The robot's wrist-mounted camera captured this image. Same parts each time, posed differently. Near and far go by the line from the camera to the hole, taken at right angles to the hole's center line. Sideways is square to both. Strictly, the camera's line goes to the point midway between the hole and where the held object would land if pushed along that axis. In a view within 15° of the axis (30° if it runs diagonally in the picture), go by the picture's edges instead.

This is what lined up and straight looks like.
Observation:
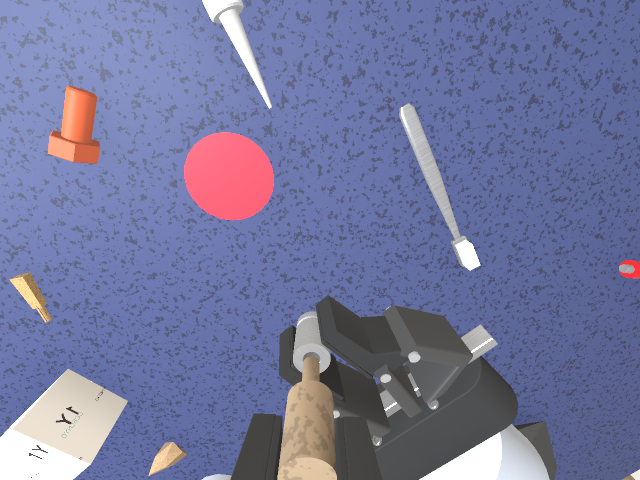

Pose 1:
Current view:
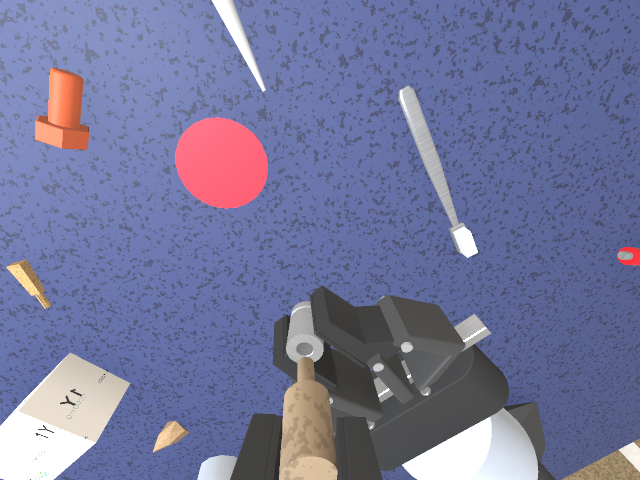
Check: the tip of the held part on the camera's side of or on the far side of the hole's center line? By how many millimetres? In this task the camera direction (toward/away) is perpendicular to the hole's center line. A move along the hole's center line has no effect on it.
3.1 mm to the far side
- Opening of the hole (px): [304, 349]
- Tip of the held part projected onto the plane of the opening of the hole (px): [306, 355]
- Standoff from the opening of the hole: 3.9 mm

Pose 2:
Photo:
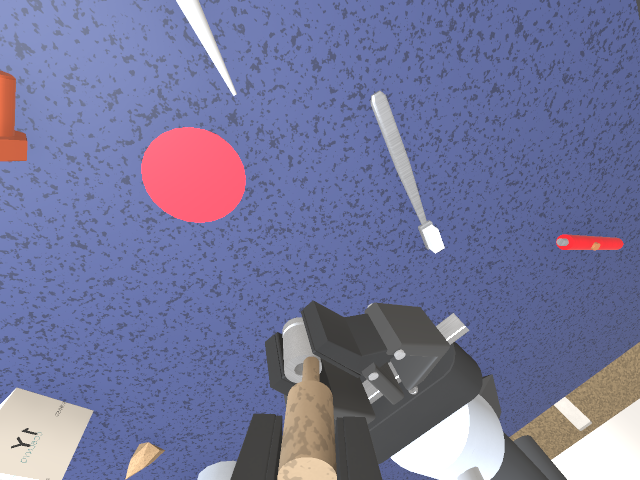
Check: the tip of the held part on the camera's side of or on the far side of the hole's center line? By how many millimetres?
3.5 mm to the camera's side
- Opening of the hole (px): [303, 369]
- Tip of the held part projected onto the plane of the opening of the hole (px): [311, 361]
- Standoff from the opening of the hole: 0.7 mm

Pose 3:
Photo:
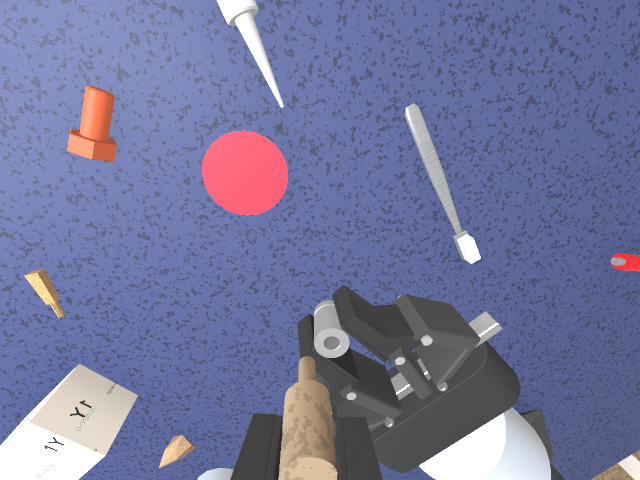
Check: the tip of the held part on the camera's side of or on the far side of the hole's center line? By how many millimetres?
0.7 mm to the far side
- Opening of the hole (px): [331, 343]
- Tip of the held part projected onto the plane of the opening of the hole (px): [307, 345]
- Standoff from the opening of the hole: 9.9 mm

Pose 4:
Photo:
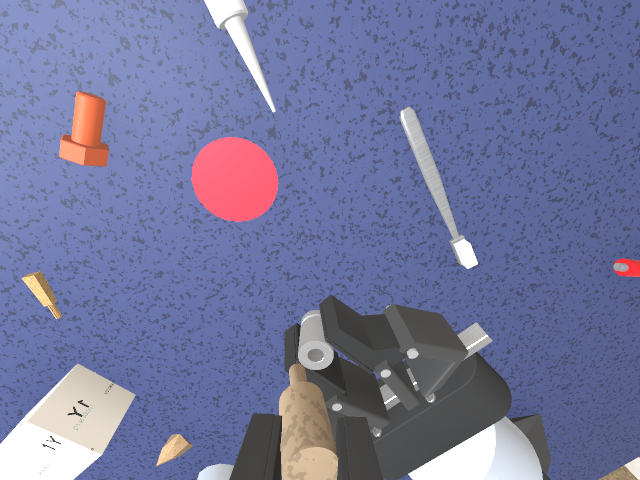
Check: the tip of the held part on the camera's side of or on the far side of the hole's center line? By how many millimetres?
0.5 mm to the far side
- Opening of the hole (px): [315, 355]
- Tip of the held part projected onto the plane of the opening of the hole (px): [298, 355]
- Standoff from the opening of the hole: 8.0 mm

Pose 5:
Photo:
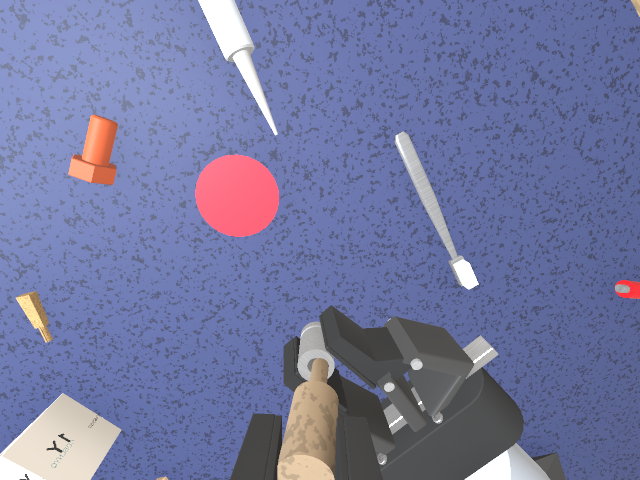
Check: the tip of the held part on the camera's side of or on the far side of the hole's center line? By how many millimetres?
2.9 mm to the camera's side
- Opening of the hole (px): [316, 366]
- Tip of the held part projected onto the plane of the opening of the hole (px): [320, 359]
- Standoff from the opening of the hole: 3.2 mm

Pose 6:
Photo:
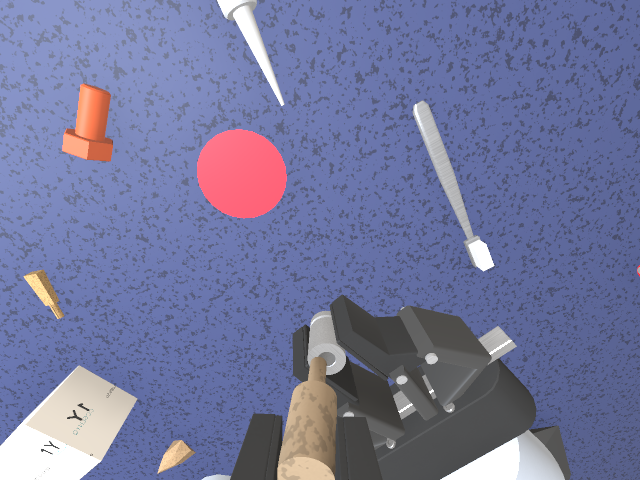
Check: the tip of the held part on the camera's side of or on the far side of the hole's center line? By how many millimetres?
1.5 mm to the far side
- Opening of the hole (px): [326, 359]
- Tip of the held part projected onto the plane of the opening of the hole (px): [318, 362]
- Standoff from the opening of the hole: 0.3 mm

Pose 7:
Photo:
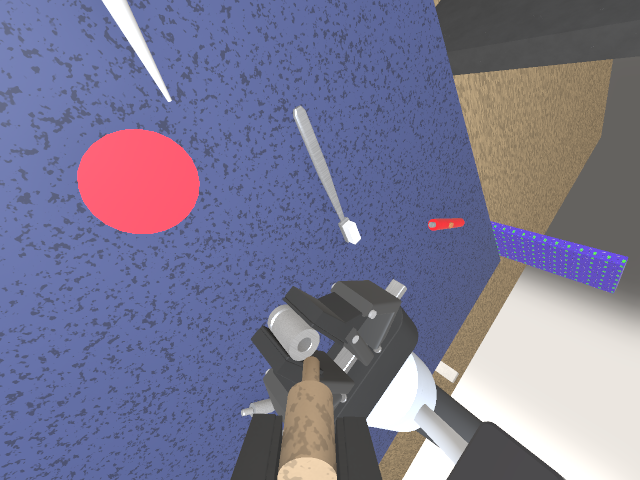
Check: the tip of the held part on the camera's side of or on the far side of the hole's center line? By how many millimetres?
2.0 mm to the camera's side
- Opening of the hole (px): [304, 345]
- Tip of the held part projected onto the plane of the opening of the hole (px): [298, 346]
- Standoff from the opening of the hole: 10.7 mm
